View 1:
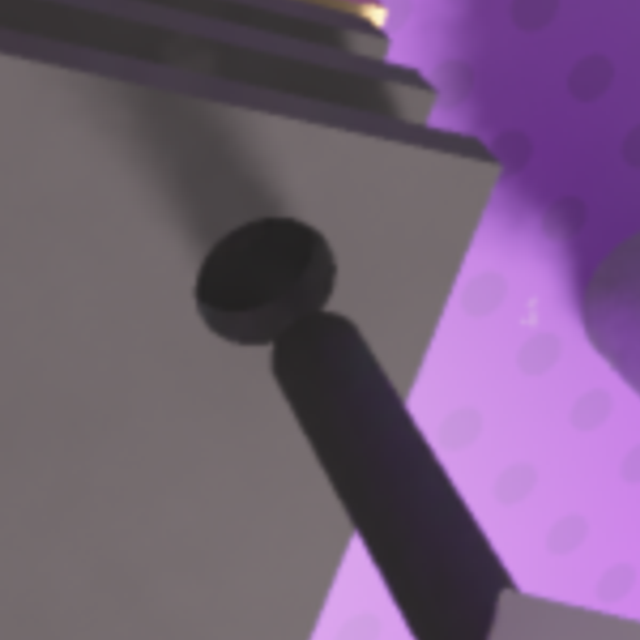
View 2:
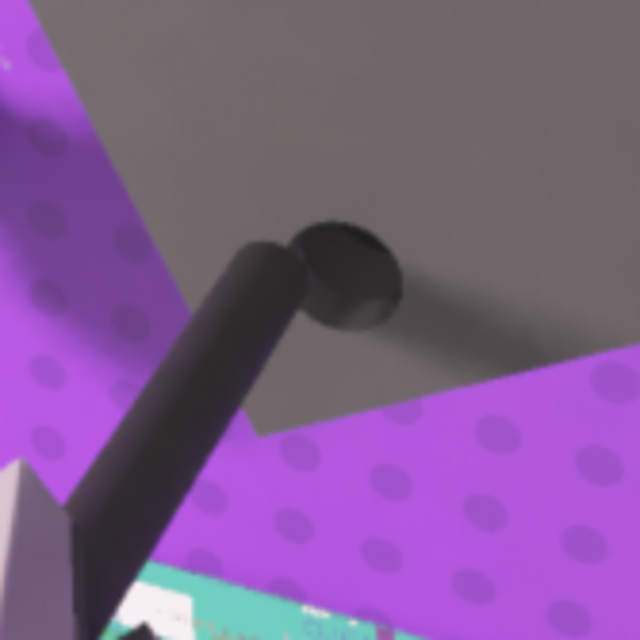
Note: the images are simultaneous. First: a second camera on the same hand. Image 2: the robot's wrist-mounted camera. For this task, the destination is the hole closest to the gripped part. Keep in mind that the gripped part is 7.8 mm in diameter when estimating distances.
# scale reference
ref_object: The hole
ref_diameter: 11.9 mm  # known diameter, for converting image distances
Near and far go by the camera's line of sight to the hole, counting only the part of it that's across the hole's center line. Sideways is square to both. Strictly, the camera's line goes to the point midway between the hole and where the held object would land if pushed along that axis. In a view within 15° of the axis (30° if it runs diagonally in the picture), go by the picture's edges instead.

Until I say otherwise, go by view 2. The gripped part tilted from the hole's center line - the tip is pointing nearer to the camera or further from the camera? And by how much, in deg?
further, 1 deg
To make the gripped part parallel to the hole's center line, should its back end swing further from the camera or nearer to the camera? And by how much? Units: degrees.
further, 1 deg
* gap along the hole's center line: 4 mm
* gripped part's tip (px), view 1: (316, 353)
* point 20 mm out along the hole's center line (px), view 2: (277, 385)
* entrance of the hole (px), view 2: (341, 277)
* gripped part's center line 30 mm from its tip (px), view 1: (432, 555)
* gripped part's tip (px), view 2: (269, 277)
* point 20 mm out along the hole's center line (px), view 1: (338, 401)
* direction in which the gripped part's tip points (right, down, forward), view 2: [0.39, -0.45, 0.80]
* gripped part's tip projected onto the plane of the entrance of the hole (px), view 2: (282, 256)
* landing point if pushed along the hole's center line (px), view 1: (302, 330)
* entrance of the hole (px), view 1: (266, 282)
